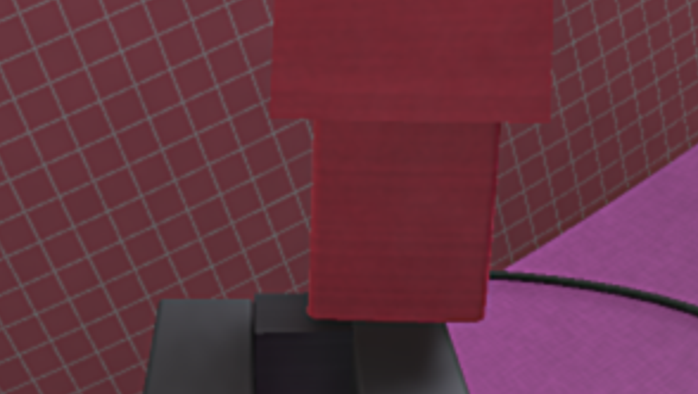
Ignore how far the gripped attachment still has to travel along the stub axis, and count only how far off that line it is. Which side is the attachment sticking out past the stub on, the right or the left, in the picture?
right
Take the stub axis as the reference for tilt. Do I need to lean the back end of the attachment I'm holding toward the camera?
Yes.
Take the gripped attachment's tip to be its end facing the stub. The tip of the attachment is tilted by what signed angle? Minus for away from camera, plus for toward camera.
+9.8°
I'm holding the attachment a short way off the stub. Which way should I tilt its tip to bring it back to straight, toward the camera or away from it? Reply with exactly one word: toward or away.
away
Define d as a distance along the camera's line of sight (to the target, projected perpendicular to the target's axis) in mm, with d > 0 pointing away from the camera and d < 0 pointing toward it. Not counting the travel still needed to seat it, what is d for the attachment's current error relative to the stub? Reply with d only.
1.4
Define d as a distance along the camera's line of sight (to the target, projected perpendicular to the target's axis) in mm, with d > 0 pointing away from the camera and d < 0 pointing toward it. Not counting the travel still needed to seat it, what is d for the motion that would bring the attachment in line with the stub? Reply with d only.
-1.4
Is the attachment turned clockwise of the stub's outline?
Yes.
